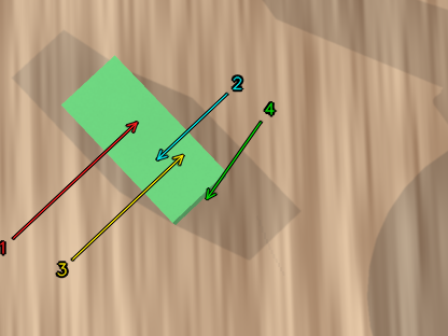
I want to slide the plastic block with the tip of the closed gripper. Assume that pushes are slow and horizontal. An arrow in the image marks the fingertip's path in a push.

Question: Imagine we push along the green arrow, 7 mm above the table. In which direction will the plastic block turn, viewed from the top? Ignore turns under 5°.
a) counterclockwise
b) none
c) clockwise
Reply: c
